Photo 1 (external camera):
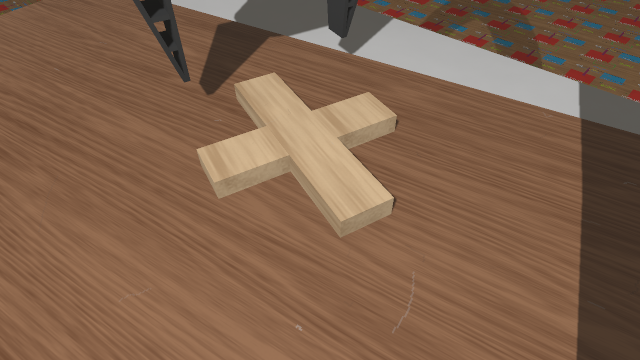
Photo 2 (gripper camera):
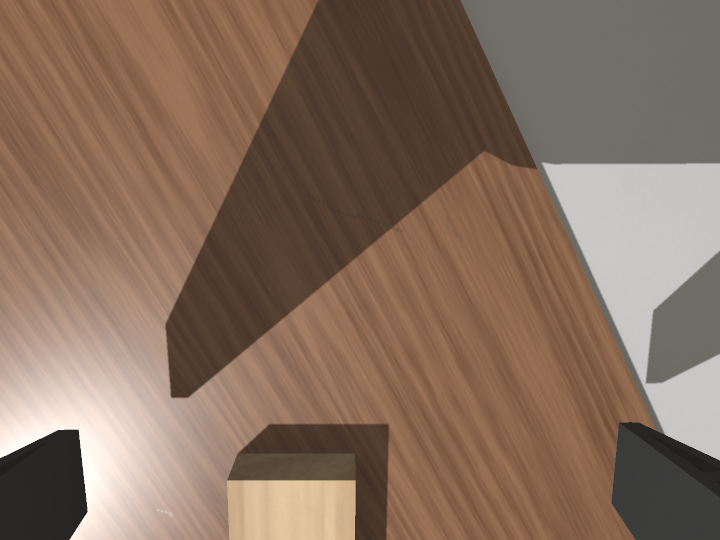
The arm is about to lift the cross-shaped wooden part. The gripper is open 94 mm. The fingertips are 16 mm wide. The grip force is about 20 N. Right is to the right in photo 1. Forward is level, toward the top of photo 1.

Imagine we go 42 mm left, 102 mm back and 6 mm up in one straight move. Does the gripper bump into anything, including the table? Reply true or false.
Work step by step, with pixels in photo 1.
Path of the gripper's tip: (265, 52) to (130, 164)
Height above the table: 19 mm to 25 mm
Nothing is in the way.
Answer: false
